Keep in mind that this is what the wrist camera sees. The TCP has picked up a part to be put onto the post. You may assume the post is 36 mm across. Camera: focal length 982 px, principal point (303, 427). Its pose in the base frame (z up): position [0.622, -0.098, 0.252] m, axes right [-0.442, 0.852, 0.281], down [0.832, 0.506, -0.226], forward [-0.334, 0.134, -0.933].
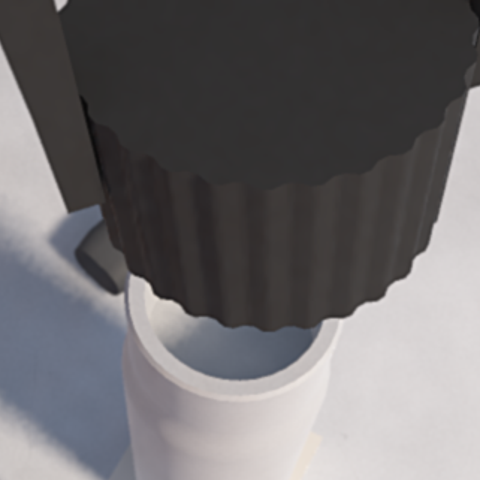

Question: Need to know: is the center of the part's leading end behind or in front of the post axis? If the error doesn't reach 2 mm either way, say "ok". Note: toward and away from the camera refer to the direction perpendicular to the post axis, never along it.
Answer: in front
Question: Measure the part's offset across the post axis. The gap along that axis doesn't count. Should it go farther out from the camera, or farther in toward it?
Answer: Farther out from the camera, 3.4 mm.
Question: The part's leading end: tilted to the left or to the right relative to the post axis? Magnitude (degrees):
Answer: right, 6.6 degrees
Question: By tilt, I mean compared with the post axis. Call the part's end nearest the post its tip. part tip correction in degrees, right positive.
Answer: -6.6
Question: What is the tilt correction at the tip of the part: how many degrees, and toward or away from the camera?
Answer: 5.4° away from the camera
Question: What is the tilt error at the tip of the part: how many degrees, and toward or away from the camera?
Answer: 5.4° toward the camera
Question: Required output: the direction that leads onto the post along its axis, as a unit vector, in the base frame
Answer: [0.00, 0.18, -0.98]
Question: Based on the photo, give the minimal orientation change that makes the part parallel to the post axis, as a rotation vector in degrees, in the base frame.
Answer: [-8, 3, 1]
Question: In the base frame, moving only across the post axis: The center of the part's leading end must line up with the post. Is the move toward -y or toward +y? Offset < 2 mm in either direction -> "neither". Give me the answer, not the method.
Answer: -y
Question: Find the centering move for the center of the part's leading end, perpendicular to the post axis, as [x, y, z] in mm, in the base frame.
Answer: [-2.4, -3.3, -0.6]
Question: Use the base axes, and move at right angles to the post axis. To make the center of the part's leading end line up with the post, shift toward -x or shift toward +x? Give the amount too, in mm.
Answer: -x, 2.4 mm
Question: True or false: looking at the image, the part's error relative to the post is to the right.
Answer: True
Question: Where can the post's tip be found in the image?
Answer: (236, 295)
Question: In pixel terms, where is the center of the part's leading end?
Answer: (271, 184)
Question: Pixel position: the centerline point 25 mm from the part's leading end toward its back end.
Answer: (269, 25)
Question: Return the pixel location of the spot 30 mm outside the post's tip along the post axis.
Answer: (250, 197)
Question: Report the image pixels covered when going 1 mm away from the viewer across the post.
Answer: 5.6
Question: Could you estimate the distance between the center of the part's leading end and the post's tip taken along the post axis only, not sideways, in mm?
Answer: 39.3 mm
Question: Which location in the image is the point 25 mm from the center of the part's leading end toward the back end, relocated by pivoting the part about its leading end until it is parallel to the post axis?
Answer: (294, 47)
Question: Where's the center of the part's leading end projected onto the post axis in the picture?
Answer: (255, 157)
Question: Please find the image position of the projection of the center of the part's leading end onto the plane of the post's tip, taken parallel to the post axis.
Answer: (247, 317)
